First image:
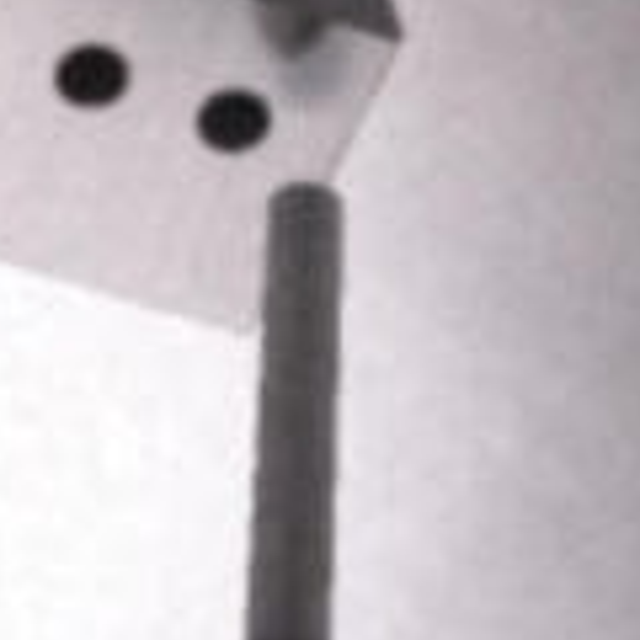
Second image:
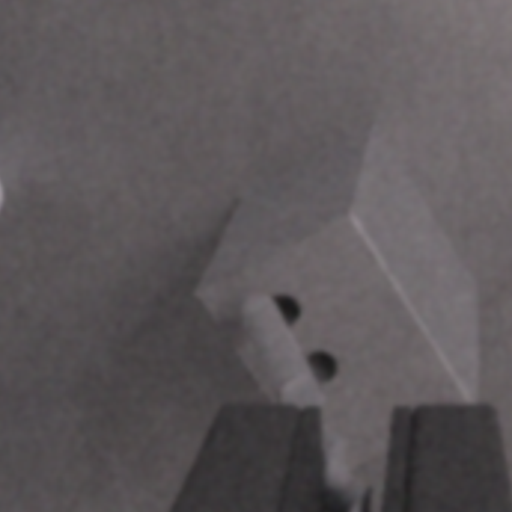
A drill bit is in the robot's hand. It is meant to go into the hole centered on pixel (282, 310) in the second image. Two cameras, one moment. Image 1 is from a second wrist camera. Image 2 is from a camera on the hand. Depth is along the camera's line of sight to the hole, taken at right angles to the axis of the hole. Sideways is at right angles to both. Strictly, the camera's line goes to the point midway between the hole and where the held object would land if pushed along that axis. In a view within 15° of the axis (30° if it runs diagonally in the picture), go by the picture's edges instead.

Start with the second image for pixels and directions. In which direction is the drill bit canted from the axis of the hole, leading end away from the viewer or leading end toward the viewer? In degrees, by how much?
Away, 12 deg
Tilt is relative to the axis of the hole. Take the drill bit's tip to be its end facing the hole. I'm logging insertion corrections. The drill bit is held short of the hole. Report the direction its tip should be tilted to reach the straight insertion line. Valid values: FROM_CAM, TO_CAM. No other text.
TO_CAM
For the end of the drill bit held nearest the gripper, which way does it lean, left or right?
right
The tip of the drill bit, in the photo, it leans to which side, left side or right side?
left
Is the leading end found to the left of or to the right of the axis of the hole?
Left
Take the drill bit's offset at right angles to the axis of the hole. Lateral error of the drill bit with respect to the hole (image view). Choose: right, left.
Left
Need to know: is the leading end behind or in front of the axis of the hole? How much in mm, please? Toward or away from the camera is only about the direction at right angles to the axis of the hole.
In front, 2 mm
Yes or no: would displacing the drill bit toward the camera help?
No
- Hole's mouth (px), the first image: (233, 121)
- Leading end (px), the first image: (306, 201)
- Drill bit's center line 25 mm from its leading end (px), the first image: (291, 547)
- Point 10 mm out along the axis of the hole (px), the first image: (253, 208)
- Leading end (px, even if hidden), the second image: (258, 311)
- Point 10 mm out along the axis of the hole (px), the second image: (272, 341)
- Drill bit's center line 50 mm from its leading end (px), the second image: (328, 456)
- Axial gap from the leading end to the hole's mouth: 8 mm
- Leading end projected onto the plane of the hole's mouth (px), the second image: (266, 289)
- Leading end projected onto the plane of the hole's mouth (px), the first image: (289, 135)
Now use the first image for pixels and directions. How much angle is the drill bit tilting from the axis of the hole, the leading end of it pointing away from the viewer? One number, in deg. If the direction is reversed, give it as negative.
-13
